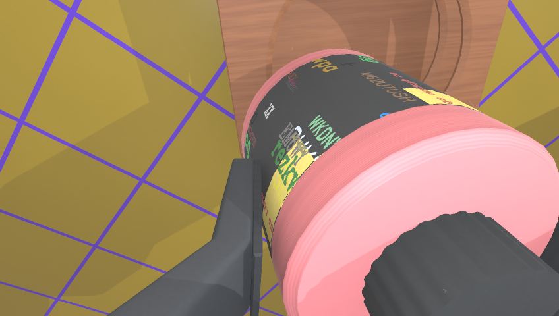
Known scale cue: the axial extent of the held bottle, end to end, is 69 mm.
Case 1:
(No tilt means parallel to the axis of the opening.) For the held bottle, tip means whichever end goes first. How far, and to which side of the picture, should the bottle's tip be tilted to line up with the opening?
7° to the right

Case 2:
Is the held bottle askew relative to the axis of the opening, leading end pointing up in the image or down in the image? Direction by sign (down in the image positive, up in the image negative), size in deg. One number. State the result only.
2

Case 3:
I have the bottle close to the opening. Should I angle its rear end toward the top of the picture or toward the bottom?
Bottom

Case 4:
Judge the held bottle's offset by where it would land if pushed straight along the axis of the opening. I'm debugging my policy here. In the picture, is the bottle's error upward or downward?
Downward

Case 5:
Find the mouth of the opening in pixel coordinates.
(369, 65)

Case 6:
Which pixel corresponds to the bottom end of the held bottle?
(323, 133)

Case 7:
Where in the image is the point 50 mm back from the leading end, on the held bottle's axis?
(409, 241)

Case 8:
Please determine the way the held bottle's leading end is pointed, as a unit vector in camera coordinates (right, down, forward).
[-0.23, -0.50, 0.84]

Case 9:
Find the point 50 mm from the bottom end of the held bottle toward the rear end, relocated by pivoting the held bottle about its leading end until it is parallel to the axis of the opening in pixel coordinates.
(380, 249)

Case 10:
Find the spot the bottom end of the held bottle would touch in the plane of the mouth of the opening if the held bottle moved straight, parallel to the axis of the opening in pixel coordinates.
(319, 124)
